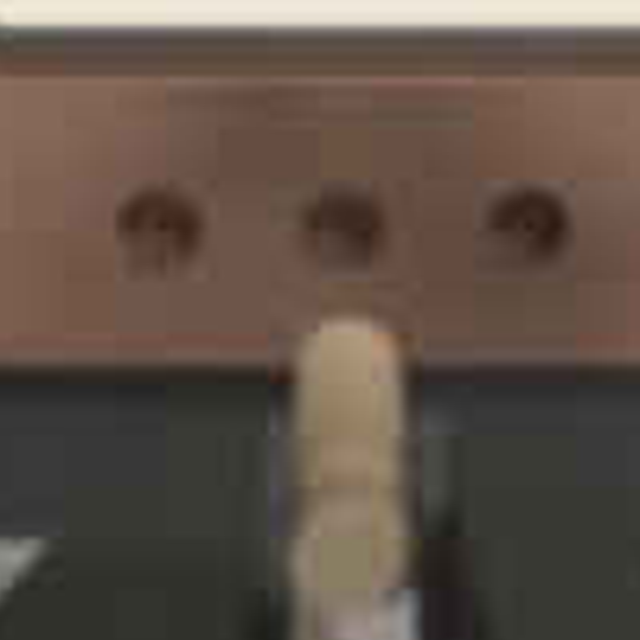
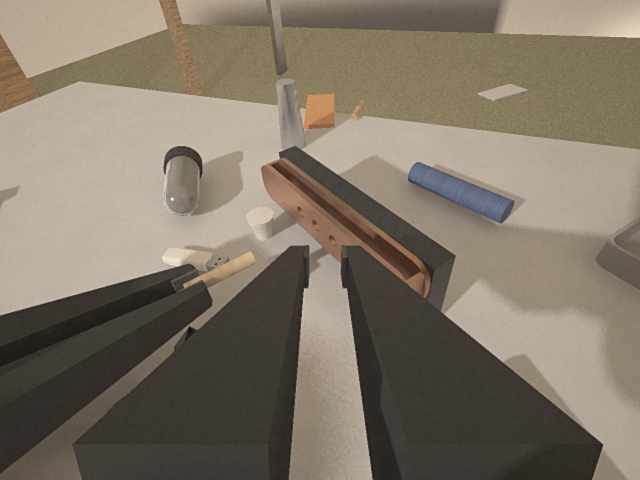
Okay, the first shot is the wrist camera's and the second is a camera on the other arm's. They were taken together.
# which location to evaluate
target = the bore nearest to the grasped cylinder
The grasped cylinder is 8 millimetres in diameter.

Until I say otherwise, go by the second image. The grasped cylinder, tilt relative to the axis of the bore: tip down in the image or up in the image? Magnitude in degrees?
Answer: 0 deg
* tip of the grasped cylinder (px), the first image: (347, 366)
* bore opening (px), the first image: (343, 229)
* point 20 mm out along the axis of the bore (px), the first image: (345, 283)
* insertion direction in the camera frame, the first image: [0.00, -0.31, 0.95]
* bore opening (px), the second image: (315, 225)
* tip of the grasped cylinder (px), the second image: (252, 257)
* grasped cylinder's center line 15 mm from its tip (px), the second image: (229, 269)
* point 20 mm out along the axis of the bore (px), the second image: (288, 239)
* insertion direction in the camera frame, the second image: [0.82, -0.43, 0.38]
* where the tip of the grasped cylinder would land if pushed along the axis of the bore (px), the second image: (315, 225)
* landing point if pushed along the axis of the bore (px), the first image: (342, 230)
